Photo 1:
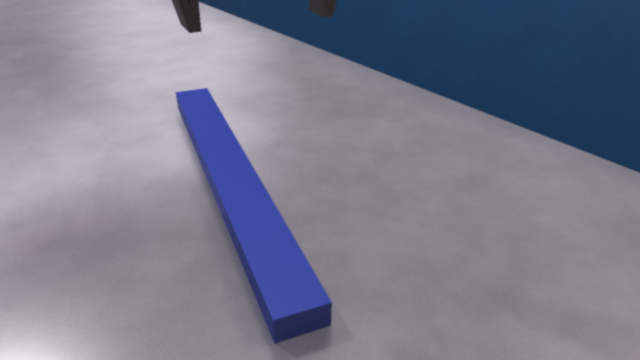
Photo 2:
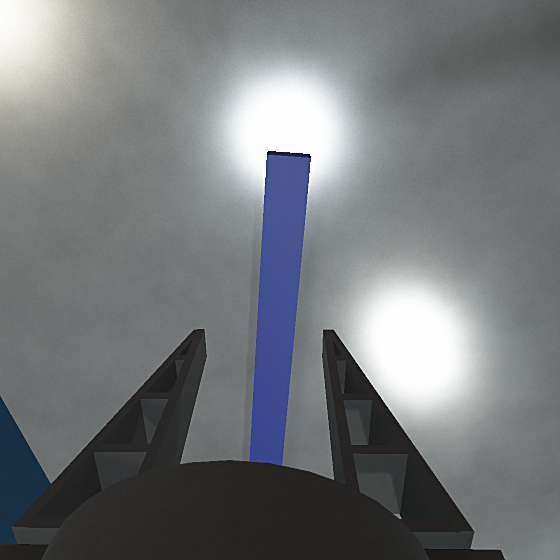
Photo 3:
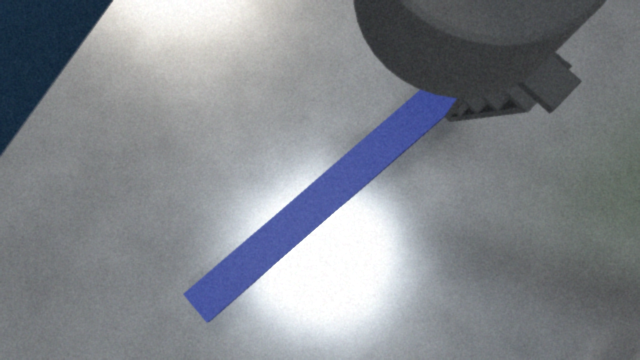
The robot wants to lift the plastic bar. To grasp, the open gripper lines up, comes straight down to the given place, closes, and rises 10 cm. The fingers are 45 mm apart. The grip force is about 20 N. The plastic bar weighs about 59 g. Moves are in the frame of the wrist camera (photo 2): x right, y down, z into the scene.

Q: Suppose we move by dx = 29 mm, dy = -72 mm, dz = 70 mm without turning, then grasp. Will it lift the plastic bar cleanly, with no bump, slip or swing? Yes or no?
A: No
